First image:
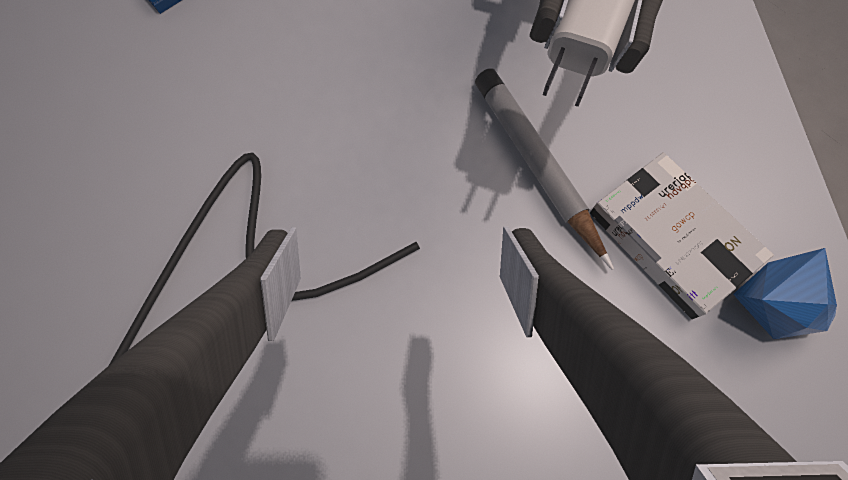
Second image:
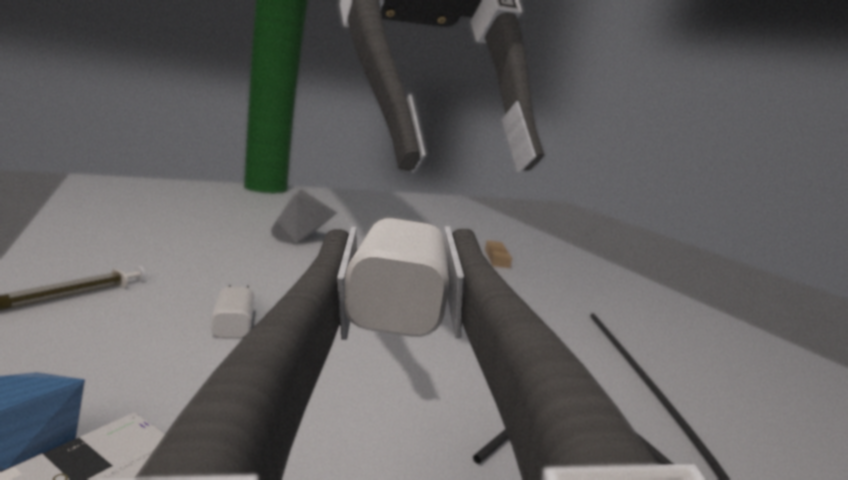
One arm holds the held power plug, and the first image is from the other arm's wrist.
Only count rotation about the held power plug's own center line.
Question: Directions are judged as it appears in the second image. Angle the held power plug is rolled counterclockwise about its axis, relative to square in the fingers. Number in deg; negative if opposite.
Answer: -8

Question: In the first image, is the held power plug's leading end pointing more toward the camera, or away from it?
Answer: toward
